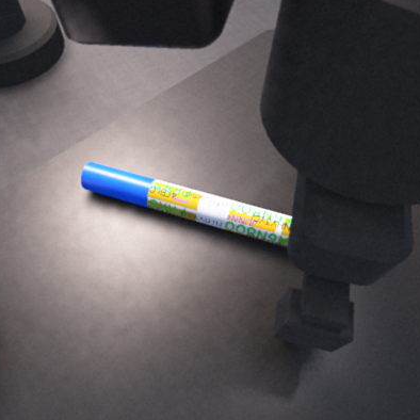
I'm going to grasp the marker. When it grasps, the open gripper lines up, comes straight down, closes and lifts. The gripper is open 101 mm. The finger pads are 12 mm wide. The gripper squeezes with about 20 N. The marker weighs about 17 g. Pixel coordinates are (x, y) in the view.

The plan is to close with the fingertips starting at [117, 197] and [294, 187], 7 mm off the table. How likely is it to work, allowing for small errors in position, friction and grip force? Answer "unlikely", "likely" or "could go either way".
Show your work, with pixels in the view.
Way in: a finger hits the marker at [114, 180].
Answer: unlikely
